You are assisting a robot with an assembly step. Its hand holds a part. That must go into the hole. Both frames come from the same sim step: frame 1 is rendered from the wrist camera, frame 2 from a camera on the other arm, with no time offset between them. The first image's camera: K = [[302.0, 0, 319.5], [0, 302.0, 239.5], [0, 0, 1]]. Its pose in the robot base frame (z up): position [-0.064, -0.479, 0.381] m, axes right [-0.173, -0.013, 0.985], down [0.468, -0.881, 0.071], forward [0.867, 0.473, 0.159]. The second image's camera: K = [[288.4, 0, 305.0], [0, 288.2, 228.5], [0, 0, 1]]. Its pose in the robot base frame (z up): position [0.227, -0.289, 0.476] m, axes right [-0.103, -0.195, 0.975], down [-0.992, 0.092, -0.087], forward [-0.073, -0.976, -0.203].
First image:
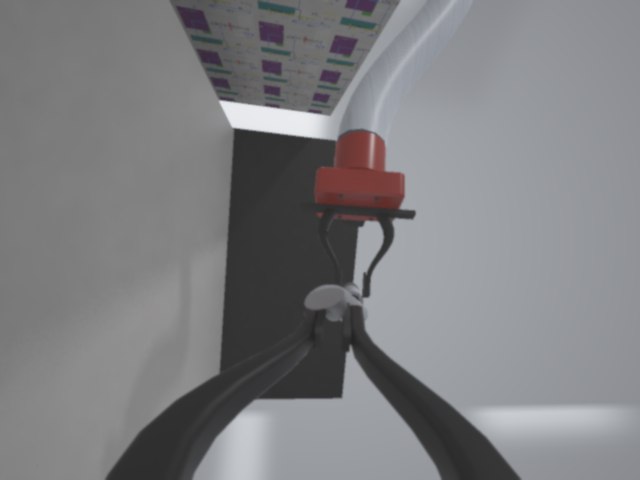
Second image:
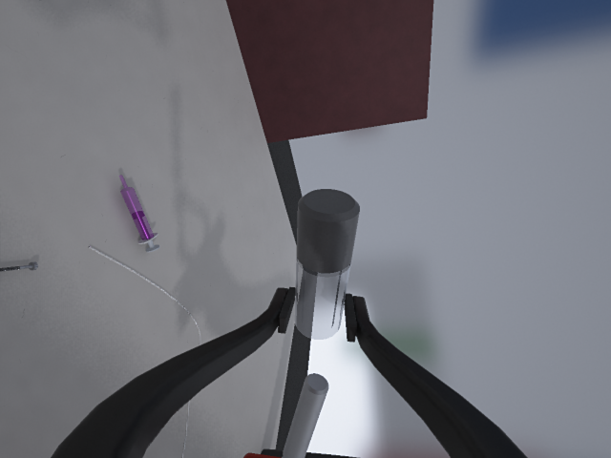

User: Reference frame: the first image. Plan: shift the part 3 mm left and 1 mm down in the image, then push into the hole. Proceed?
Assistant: No. Swing the part's back end 8.0° right and 15.1° down in the image, pivoting on its leading end. Then make that move, and slide it straight in.
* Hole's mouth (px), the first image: [352, 302]
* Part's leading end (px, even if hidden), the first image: [359, 313]
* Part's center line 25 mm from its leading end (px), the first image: [356, 312]
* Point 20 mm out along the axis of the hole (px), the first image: [353, 307]
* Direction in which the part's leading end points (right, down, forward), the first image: [0.20, 0.27, 0.94]
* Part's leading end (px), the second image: [317, 381]
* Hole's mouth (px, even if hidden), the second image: [317, 319]
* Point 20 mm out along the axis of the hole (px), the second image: [315, 347]
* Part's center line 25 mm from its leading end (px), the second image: [306, 416]
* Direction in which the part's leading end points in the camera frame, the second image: [0.22, -0.91, -0.34]
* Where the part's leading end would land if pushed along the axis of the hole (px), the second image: [324, 323]
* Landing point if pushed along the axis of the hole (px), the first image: [355, 301]

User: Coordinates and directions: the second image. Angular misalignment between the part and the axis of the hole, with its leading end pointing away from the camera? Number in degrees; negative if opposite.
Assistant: 14.7

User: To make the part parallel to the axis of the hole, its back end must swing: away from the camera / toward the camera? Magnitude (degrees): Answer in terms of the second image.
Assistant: 14.7° away

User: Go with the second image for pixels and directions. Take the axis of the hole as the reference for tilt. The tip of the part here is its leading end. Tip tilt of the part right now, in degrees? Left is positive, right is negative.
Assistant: -8.9°

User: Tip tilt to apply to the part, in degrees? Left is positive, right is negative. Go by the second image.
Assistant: +8.9°

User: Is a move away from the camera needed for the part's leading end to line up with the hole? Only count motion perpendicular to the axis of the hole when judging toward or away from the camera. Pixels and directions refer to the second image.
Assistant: Yes

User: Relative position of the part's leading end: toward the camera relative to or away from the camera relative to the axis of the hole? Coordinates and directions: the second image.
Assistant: Toward
